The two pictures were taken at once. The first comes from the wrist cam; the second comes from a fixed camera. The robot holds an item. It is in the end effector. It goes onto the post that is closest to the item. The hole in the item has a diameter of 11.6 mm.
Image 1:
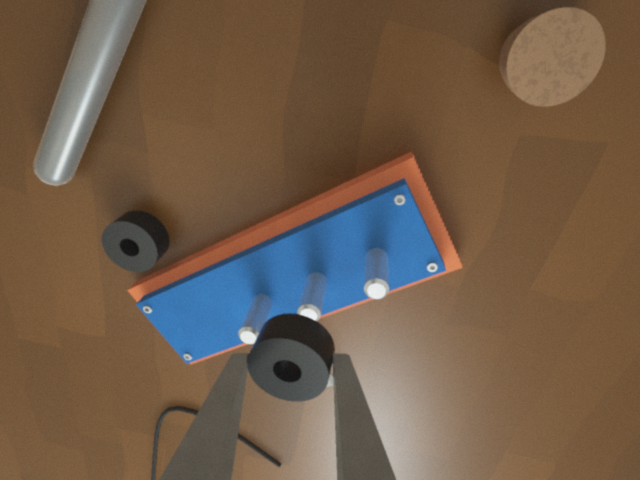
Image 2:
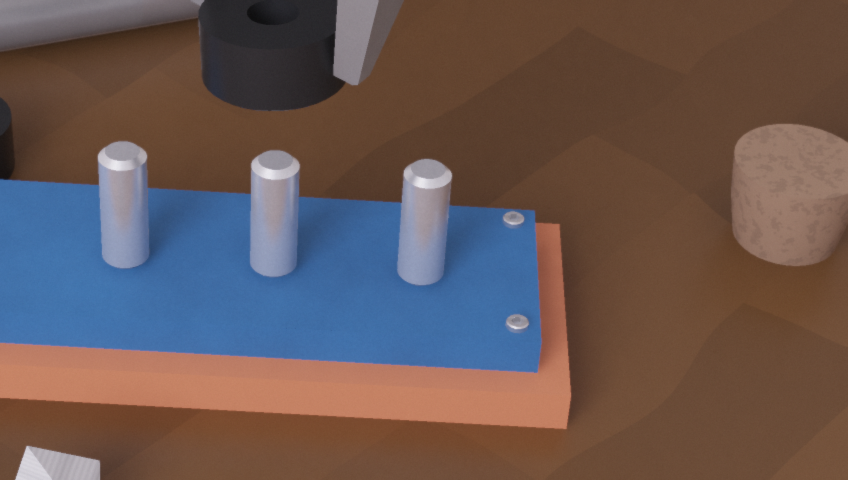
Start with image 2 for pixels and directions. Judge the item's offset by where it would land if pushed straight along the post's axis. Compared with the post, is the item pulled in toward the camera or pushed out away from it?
Pushed out
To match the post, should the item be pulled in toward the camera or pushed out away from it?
Pulled in
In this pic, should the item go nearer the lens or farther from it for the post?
Nearer
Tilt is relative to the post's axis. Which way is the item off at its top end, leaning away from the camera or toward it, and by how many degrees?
Away from the camera, 2°
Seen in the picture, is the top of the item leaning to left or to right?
left
